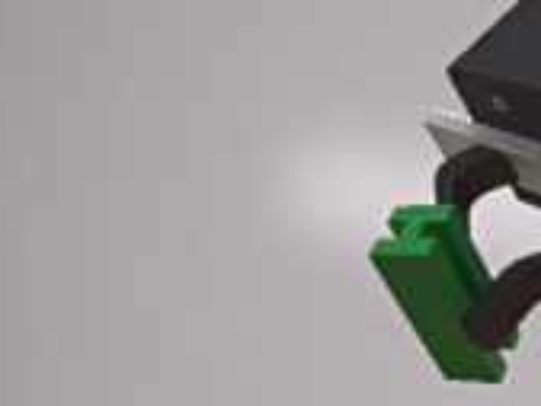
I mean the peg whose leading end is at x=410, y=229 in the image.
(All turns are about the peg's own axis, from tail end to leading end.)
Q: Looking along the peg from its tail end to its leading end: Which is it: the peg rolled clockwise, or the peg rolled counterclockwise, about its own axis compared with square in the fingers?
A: clockwise

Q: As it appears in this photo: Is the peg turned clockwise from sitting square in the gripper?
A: no
